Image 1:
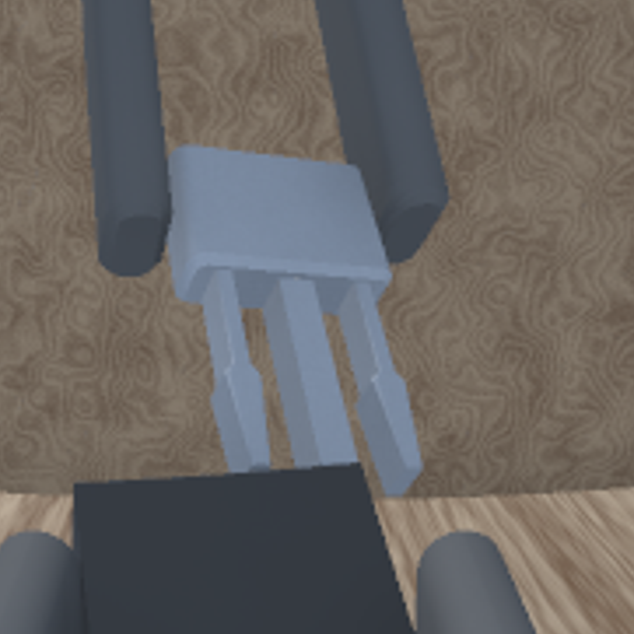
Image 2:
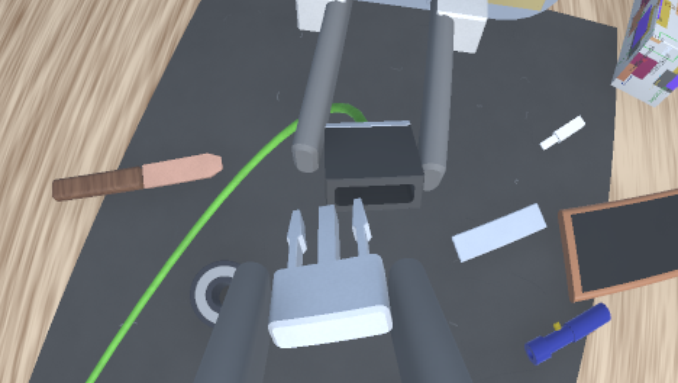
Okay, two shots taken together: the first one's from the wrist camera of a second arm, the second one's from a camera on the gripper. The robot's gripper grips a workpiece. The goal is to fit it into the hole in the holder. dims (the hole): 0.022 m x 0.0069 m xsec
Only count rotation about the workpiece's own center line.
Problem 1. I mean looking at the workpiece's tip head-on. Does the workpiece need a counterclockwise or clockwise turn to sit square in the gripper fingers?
Counterclockwise
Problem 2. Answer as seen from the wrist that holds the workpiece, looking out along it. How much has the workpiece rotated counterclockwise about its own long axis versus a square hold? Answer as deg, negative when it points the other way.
11.5
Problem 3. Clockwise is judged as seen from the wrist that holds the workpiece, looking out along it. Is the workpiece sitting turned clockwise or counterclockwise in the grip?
Counterclockwise
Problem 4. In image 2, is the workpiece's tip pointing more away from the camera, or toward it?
Away
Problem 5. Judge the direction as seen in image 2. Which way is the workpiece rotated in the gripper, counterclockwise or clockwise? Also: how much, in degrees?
Counterclockwise, 11.5°
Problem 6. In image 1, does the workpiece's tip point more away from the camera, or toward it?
Toward
